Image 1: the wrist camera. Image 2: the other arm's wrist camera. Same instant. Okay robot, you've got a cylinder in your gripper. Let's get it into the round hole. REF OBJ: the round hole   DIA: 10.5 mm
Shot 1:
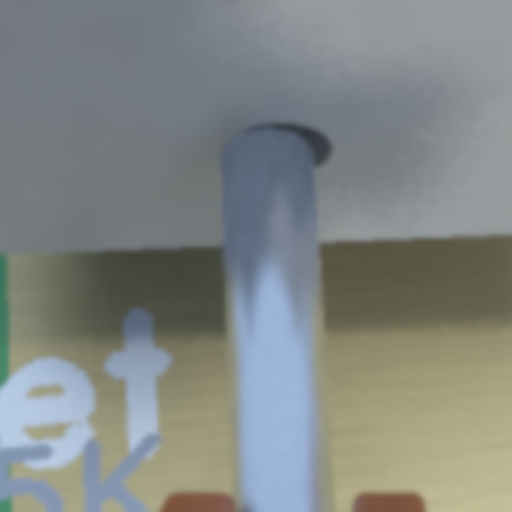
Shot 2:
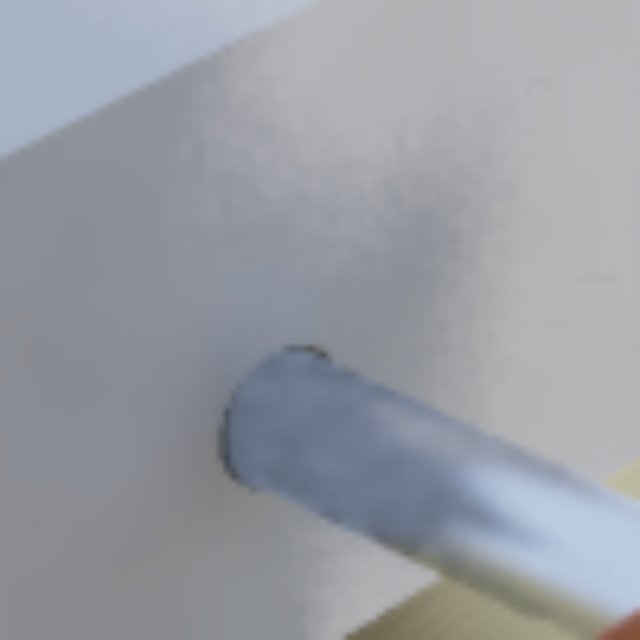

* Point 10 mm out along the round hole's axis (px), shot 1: (283, 236)
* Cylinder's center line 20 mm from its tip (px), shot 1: (275, 326)
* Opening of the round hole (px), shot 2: (280, 417)
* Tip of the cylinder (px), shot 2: (280, 418)
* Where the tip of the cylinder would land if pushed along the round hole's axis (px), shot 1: (266, 142)
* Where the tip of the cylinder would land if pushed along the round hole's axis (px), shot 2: (262, 406)

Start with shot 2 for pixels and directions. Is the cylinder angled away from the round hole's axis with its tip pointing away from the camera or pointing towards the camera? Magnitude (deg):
4° away

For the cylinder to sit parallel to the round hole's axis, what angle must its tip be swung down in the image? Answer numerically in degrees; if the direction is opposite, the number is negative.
-6

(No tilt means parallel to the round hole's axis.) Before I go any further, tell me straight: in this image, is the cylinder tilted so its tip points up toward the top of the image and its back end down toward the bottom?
No
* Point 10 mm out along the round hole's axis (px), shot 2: (381, 482)
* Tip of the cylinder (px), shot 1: (267, 157)
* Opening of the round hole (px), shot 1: (281, 149)

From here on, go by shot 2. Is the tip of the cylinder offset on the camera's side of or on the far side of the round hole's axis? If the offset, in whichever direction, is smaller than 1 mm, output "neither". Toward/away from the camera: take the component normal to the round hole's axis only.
Camera's side

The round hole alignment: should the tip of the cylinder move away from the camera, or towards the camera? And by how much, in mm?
2.1 mm away
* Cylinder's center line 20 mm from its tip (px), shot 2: (493, 517)
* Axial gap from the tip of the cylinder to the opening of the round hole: 1.8 mm
